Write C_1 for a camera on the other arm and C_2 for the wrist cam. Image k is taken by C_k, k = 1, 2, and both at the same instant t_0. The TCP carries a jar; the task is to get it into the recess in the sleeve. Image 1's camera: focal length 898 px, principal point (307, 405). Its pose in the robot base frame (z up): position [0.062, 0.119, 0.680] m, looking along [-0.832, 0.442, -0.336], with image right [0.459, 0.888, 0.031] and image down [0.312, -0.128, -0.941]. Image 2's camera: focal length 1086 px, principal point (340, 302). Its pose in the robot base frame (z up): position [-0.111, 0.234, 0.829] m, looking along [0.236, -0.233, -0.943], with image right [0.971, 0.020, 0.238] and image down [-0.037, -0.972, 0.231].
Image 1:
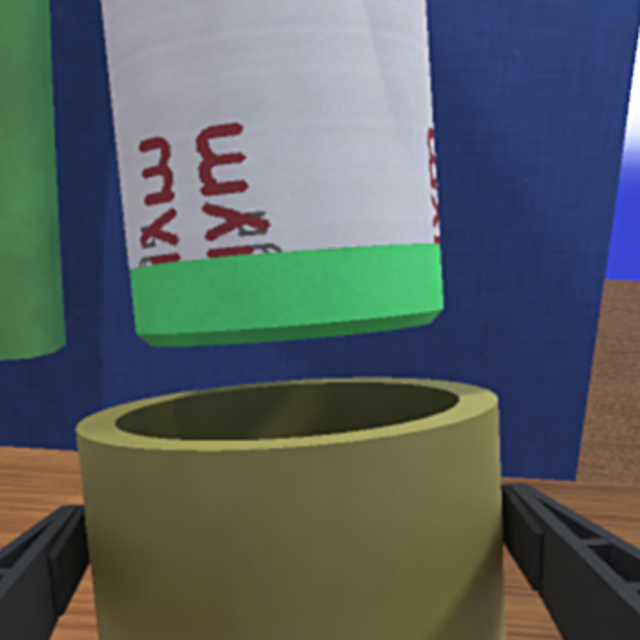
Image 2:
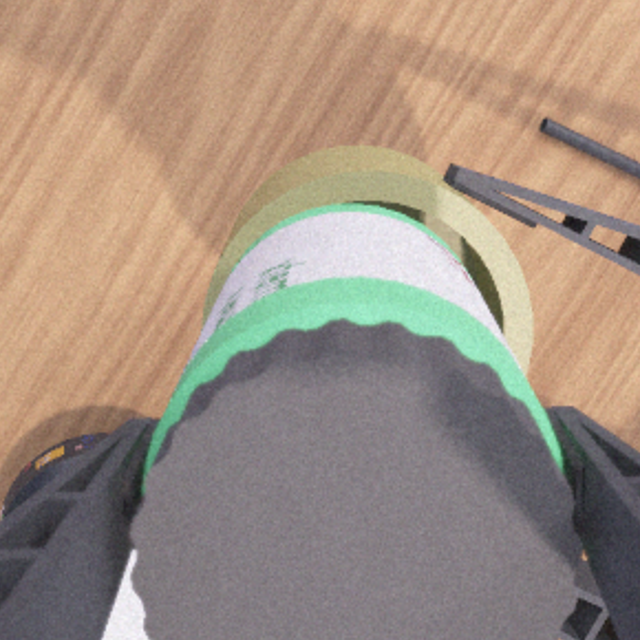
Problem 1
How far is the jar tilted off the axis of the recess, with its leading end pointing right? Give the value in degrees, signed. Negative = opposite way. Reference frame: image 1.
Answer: 1

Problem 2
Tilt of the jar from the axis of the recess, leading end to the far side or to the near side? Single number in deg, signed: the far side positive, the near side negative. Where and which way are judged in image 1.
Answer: -1

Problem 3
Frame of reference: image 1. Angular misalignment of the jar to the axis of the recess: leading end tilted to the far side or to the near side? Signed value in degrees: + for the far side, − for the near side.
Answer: -1

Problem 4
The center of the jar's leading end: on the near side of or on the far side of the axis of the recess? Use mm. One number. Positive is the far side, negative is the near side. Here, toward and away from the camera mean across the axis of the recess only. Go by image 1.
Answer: 5

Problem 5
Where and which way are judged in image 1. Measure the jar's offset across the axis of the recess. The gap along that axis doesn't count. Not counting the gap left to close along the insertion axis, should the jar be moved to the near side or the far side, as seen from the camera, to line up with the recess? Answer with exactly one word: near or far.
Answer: near

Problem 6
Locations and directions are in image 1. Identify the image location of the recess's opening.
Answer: (287, 406)

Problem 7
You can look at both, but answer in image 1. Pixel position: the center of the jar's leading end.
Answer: (291, 332)

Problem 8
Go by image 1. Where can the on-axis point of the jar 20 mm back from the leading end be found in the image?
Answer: (280, 205)

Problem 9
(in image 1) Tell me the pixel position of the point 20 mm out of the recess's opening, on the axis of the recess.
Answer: (278, 277)

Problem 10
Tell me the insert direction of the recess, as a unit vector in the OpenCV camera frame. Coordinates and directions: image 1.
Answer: [0.07, 0.99, 0.15]

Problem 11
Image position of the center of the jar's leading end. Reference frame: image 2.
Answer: (348, 334)

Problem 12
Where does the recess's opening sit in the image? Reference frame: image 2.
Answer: (367, 336)

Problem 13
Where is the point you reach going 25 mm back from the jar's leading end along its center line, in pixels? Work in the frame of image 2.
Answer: (350, 374)

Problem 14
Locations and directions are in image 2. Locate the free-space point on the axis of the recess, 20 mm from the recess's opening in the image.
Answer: (373, 366)

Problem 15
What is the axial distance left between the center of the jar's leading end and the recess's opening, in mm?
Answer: 11

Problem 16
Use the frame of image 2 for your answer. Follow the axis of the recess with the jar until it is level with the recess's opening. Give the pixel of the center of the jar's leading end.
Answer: (346, 319)

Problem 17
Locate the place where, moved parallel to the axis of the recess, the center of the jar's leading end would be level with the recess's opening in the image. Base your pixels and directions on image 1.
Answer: (295, 401)
